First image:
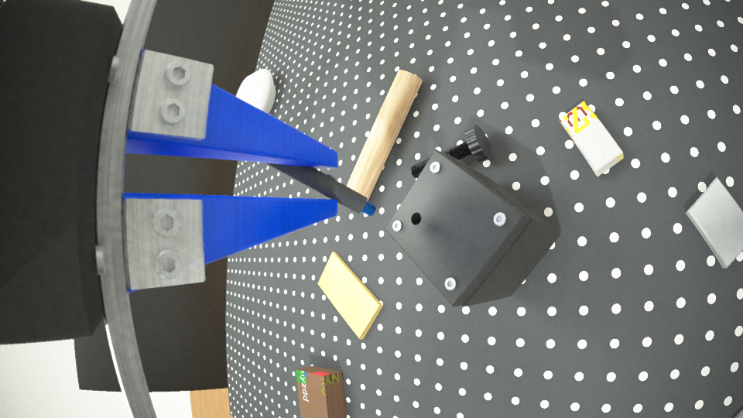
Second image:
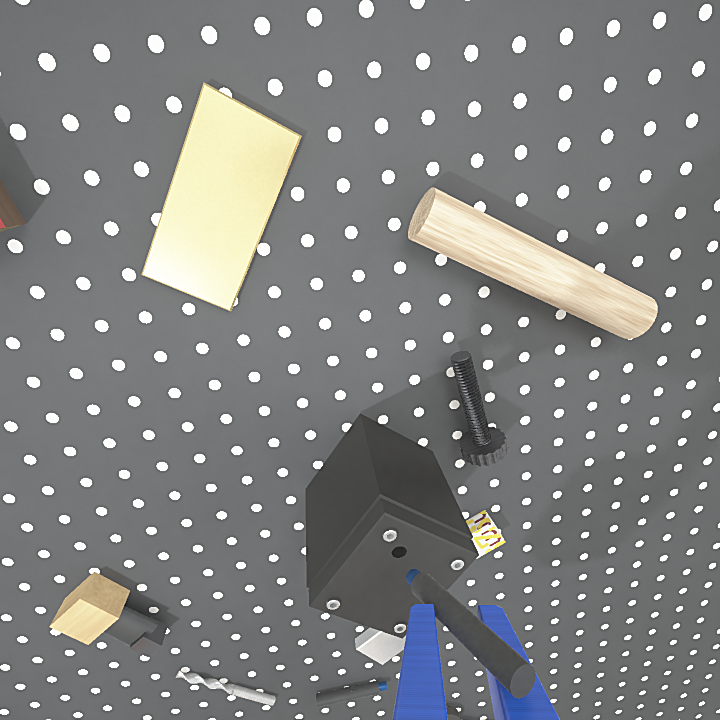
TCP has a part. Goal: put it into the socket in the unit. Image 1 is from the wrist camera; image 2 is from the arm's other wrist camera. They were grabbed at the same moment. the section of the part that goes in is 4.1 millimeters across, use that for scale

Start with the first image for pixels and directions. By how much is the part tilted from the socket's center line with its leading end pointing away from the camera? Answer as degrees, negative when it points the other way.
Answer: -21

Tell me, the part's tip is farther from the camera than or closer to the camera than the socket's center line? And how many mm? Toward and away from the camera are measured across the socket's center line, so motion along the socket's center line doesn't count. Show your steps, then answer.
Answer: The first image: leading end at (373, 211), socket at (416, 218)
The second image: leading end at (411, 575), socket at (399, 552)
Let g be the gap along the axis, d the offset away from the first image's camera, and s the offset downward in the first image
s ≈ 0.8 mm
In the first image it looks 15.1 mm out along the axis: 0.62 g + 0.79 d = 15.1
In the second image it looks 6.3 mm out along the axis: 0.74 g - 0.63 d - 0.23 s = 6.3
Solving: g = 15.0 mm, d = 7.3 mm
So: 7.3 mm farther

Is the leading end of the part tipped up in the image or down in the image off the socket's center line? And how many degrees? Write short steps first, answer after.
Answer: Leading end at (373, 211)
30 mm back along its center line: (296, 169)
If it were straight, that would be at (298, 195)
The difference has a component of 26.1 px up in the image
At about 3.31 px/mm, that's 26.1 / 3.31 = 7.9 mm
Its tail end leans asin(7.9 / 30) = 15° that way, so its leading end points down in the image
So: 15 degrees down

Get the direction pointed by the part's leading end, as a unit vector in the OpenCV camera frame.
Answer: [0.81, 0.45, 0.37]

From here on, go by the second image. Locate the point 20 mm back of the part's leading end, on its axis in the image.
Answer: (457, 618)

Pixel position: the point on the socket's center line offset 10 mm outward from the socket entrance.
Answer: (406, 579)

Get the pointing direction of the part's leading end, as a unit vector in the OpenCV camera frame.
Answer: [-0.41, -0.05, 0.91]

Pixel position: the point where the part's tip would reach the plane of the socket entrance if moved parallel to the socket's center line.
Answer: (400, 533)

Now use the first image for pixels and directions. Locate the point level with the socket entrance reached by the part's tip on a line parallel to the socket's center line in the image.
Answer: (400, 217)
